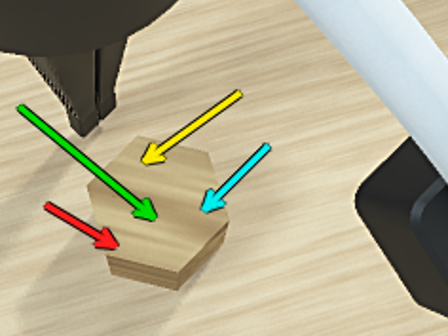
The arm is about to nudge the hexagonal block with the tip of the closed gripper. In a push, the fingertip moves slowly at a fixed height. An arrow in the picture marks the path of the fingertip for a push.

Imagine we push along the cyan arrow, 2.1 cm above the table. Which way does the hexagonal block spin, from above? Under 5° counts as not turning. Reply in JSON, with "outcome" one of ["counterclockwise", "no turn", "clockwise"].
{"outcome": "clockwise"}
